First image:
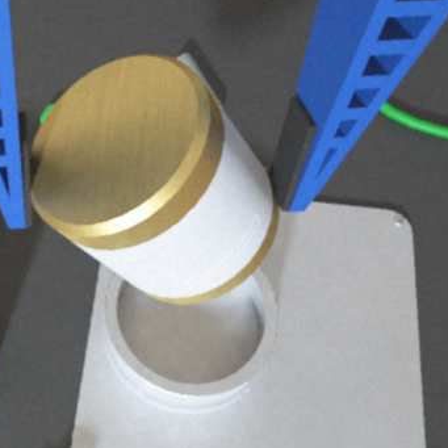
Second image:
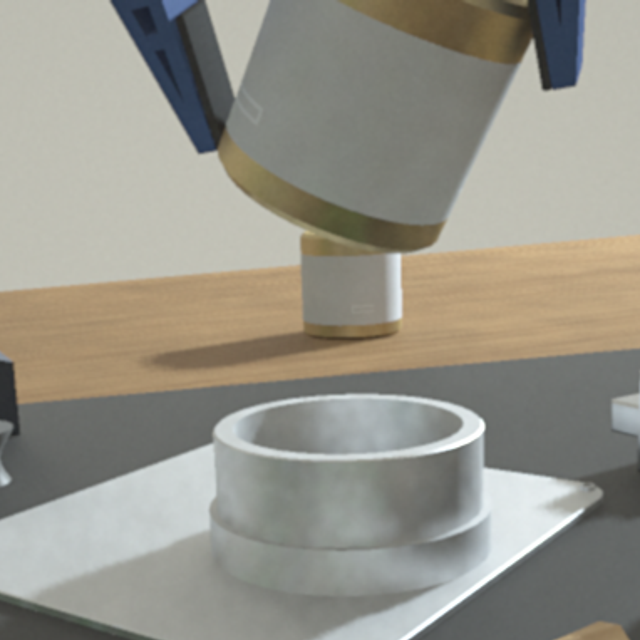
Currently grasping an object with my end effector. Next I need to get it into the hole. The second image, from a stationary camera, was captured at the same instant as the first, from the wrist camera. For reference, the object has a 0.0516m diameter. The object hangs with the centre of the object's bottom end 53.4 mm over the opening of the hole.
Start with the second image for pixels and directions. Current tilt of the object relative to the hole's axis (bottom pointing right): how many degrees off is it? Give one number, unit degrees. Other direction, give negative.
-23
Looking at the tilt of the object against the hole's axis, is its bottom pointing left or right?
left
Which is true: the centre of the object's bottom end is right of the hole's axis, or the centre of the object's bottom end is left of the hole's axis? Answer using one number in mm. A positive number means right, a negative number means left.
-3.2
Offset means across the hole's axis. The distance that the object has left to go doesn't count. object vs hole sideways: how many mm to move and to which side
3.2 mm, right
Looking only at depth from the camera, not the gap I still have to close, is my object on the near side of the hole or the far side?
It's on the near side.
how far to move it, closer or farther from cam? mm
farther, 10.9 mm
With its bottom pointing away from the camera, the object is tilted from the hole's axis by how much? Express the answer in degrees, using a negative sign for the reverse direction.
17
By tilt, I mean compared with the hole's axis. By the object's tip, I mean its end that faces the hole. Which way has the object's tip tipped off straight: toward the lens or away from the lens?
Away from the lens, by 17°.
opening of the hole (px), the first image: (189, 309)
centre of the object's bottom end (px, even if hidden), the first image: (195, 225)
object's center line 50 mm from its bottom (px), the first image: (113, 143)
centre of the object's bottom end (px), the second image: (326, 198)
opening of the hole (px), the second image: (347, 423)
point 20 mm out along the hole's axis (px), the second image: (345, 340)
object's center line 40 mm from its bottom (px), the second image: (399, 21)
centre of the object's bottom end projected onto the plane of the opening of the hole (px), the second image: (333, 435)
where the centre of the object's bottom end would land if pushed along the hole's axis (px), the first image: (183, 280)
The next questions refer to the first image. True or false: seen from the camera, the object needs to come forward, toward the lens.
True
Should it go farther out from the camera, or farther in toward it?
Farther in toward the camera, 10.3 mm.
